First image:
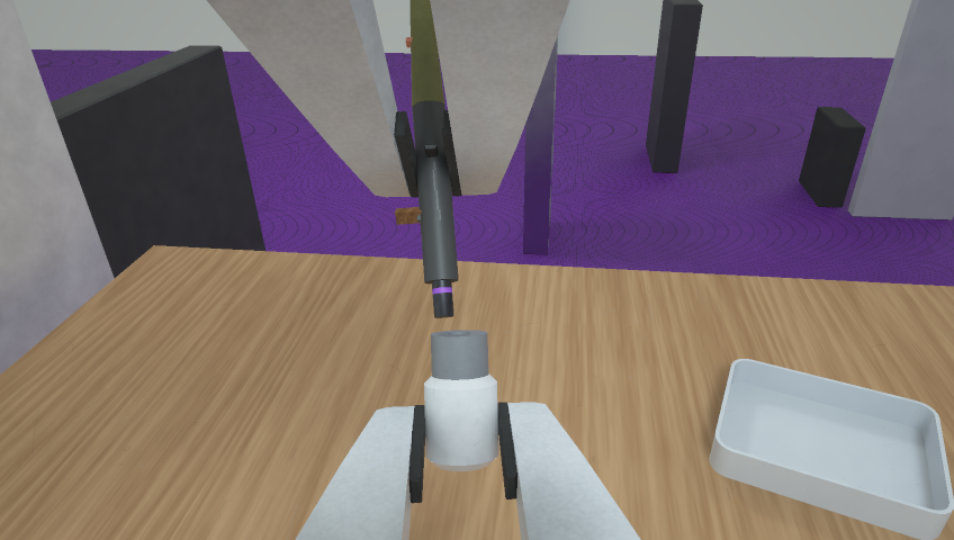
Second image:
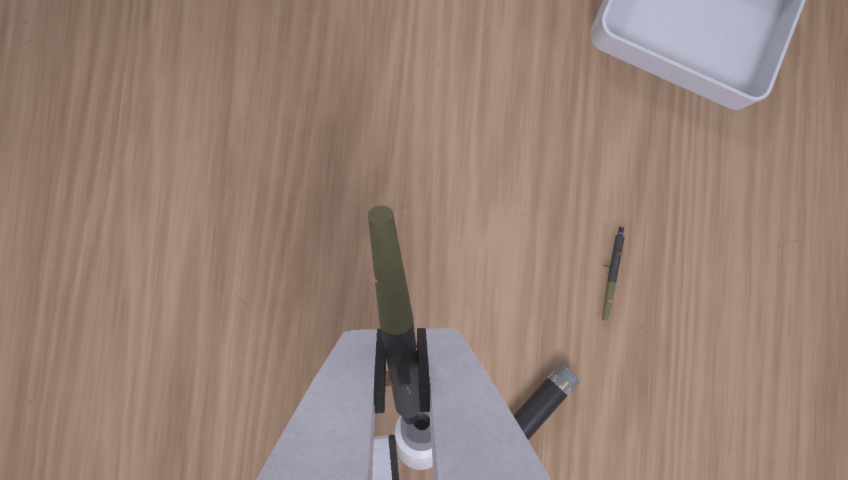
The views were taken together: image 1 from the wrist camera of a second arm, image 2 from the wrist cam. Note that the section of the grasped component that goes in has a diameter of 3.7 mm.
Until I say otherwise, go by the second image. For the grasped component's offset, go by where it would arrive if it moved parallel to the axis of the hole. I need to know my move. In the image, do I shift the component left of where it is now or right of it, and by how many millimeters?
Right of it, 3 mm
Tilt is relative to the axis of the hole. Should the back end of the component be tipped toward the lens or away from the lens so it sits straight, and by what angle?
Toward the lens, 9°
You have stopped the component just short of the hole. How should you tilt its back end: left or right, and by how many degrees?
Right, 4°
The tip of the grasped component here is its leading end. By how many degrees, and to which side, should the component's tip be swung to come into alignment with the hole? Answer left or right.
4 degrees, left
